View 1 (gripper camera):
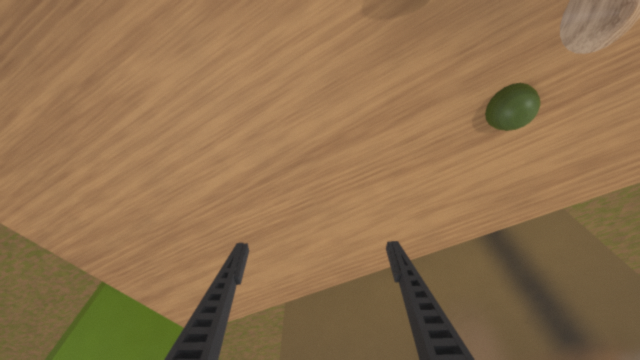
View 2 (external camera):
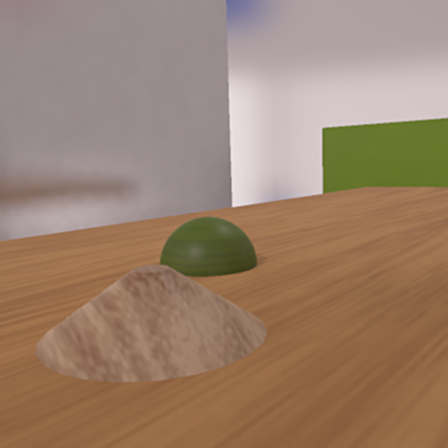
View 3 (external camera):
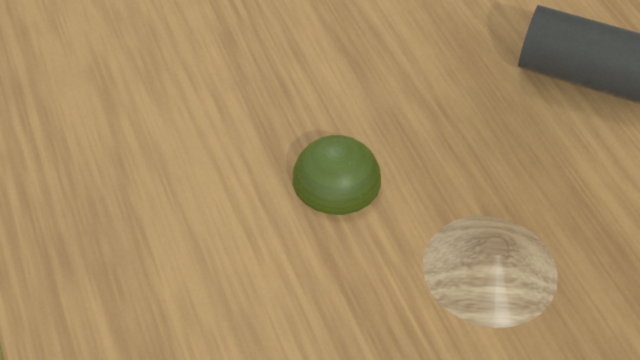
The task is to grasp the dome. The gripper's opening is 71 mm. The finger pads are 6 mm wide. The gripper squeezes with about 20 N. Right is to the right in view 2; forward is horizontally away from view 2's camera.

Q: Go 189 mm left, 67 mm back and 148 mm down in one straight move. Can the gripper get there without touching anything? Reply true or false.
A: true
